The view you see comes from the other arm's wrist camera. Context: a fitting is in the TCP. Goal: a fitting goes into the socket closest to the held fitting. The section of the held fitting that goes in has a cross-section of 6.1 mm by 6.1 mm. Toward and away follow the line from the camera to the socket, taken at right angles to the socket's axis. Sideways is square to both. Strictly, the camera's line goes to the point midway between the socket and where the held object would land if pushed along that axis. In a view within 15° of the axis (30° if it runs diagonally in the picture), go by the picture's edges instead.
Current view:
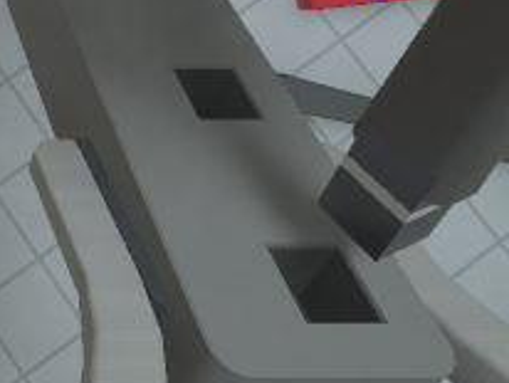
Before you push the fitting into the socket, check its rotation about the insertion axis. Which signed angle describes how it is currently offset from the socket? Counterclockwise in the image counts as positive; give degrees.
+19°
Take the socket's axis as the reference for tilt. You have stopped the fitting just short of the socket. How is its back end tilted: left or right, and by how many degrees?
Left, 3°
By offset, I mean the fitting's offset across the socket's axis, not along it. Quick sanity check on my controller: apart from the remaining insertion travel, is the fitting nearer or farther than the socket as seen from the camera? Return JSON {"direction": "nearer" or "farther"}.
{"direction": "farther"}
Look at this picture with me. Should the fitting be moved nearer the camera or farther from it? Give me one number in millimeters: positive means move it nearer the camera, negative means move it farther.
+3.4 mm
